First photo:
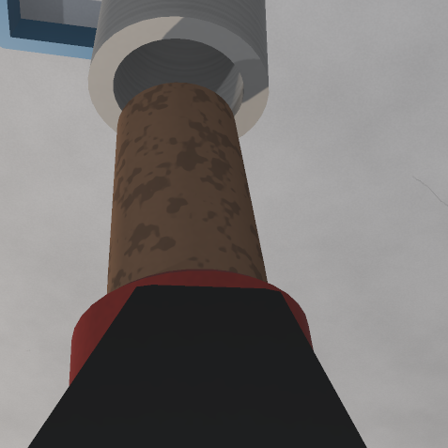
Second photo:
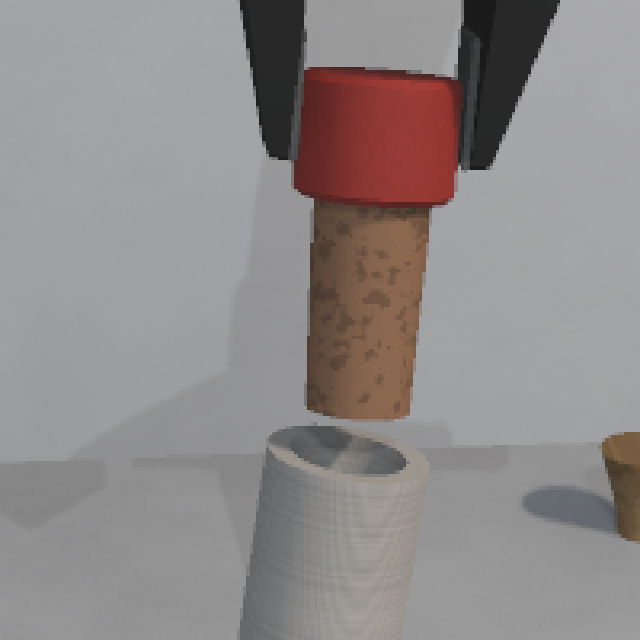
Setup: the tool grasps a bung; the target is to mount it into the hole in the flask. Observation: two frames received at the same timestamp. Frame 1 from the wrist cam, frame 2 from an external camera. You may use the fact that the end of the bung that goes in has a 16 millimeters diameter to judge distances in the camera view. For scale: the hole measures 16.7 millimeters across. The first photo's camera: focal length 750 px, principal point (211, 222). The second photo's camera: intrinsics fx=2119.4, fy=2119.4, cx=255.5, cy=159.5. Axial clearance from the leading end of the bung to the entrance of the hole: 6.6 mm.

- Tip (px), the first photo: (176, 129)
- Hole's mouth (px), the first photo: (178, 91)
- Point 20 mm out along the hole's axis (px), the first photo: (170, 213)
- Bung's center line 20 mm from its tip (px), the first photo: (185, 256)
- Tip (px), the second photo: (357, 408)
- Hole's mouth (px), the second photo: (348, 453)
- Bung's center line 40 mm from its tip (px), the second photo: (378, 123)
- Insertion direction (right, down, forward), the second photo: [-0.14, 0.97, 0.20]
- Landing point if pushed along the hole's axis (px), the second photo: (350, 453)
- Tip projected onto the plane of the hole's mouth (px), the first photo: (179, 93)

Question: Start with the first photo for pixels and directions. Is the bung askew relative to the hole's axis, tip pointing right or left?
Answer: Left

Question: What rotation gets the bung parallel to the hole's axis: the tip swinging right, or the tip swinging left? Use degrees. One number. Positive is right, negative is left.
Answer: 5.1

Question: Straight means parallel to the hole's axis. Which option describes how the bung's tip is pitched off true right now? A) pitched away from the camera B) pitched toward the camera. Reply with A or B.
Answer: A

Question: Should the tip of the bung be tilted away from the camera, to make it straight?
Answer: No

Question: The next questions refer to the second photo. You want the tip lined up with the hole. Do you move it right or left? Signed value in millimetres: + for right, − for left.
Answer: 0

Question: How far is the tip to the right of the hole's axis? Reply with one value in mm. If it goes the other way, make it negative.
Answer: 0

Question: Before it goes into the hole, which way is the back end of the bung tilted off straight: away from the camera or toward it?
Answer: The back end is tilted 4.7° away from the camera.

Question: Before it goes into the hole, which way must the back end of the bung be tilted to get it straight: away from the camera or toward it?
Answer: The back end must be tilted 4.7° toward the camera.
